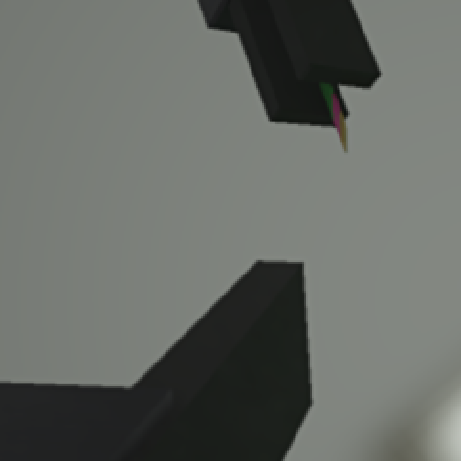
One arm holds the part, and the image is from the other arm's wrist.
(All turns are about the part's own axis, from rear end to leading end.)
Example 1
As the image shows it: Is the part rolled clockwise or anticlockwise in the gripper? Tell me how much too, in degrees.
Anticlockwise, 31.1°
